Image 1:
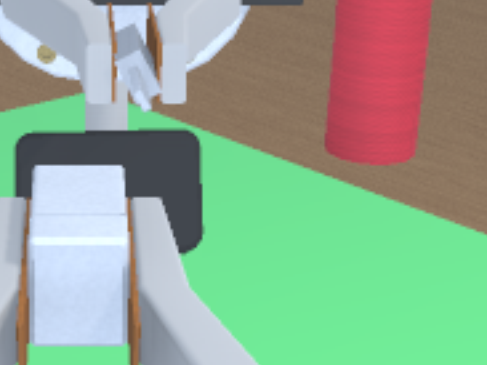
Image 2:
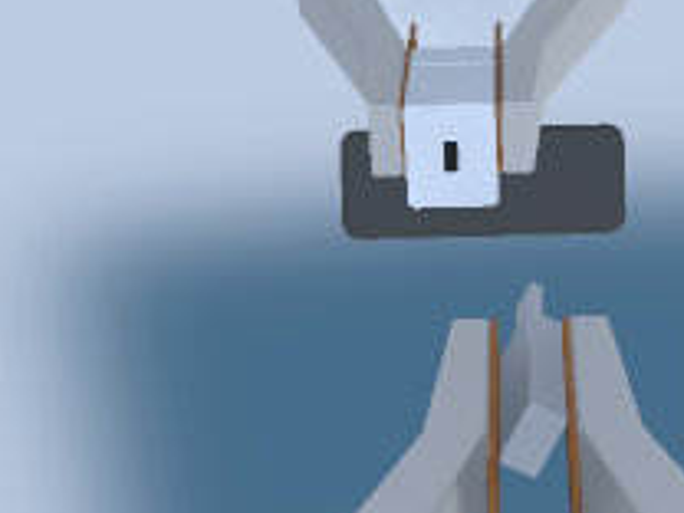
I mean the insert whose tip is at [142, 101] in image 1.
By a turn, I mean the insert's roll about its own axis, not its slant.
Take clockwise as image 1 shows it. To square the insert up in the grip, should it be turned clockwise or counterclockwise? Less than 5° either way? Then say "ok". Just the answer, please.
clockwise
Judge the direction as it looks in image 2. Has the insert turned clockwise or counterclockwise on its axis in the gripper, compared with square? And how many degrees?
27.8° clockwise
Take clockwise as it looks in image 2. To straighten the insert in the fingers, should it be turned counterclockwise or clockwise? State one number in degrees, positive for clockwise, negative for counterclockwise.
-27.8
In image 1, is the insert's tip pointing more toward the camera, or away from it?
toward
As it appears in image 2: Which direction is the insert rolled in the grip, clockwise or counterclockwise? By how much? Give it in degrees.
27.8° clockwise
